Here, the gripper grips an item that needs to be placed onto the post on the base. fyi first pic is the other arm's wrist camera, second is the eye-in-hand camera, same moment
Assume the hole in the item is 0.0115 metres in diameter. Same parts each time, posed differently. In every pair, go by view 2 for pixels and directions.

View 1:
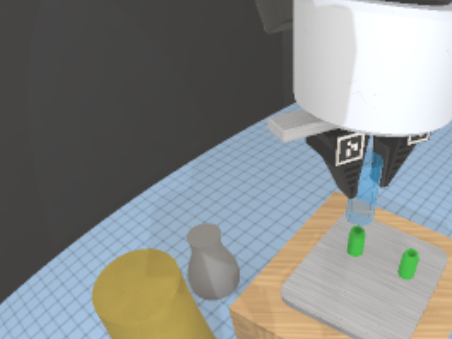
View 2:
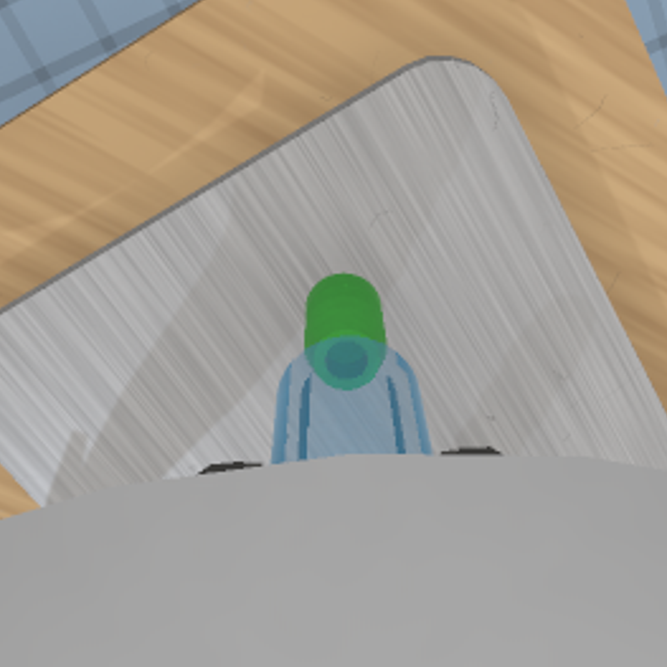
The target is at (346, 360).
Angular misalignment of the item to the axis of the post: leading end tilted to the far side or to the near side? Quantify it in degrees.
0°

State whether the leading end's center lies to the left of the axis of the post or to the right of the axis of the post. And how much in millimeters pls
0.0 mm

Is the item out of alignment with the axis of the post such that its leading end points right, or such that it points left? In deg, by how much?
0°

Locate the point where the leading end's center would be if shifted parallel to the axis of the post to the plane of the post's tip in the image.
(346, 360)

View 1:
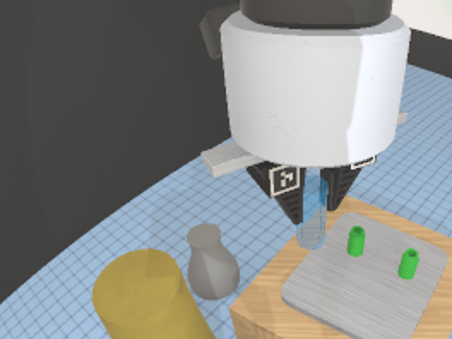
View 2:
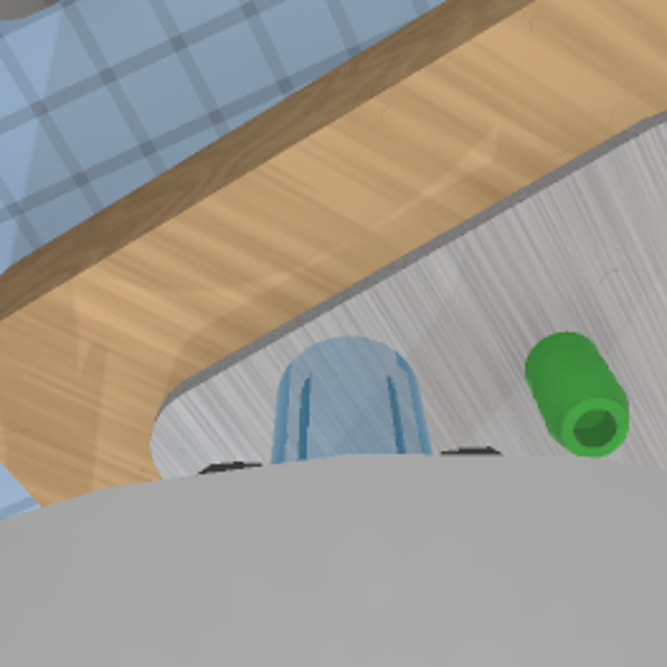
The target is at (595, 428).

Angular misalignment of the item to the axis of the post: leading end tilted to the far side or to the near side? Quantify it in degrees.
0°

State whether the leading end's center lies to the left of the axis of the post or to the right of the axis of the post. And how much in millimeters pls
Left, 27.6 mm

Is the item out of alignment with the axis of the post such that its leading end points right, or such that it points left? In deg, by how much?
0°

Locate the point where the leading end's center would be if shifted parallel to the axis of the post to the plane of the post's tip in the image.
(348, 397)

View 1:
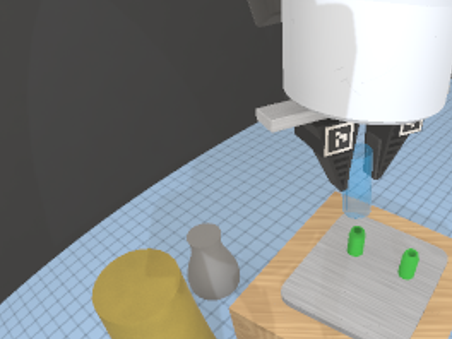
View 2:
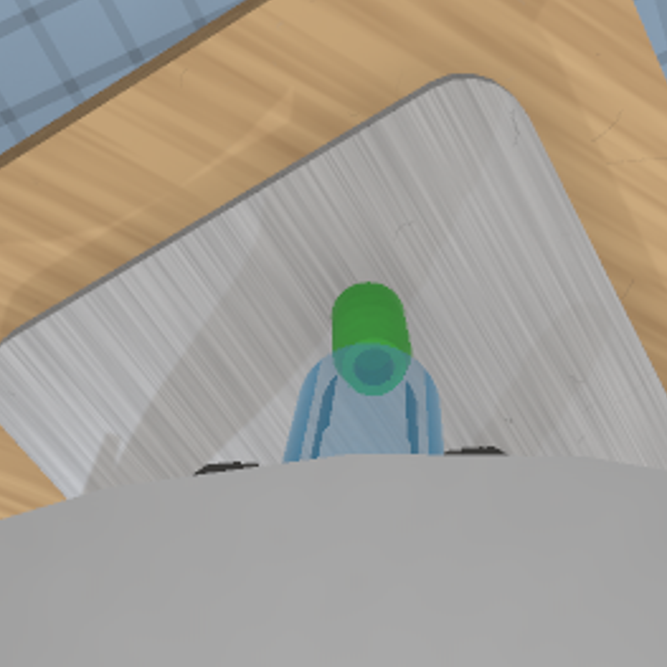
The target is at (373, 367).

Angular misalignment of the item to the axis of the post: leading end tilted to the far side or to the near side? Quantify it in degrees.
Far side, 4°

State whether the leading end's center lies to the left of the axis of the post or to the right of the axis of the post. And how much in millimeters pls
Left, 1.1 mm

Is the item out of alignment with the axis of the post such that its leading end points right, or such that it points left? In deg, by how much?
Right, 4°

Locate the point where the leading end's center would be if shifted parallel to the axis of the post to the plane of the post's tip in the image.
(363, 353)
